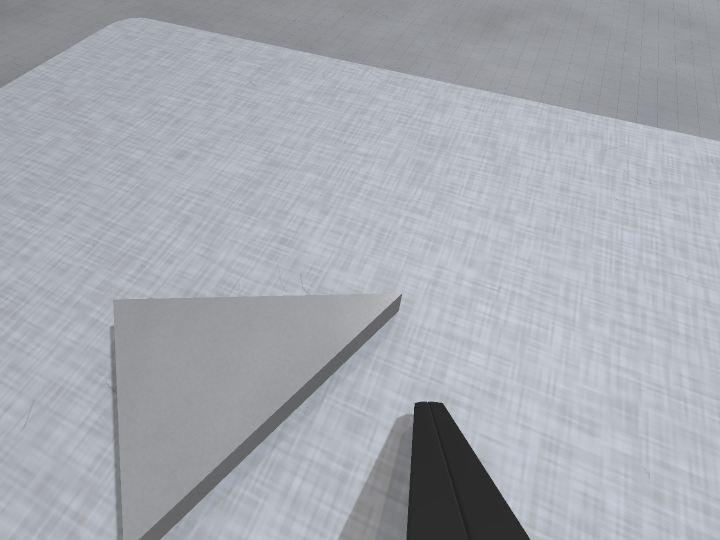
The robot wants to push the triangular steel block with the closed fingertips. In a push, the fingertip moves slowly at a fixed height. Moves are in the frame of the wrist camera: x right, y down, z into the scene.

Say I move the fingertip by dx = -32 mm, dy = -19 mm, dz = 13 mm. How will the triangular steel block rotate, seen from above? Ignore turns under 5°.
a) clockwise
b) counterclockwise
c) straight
b

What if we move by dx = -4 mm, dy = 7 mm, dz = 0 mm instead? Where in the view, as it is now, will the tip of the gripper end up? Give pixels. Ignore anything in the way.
(410, 437)
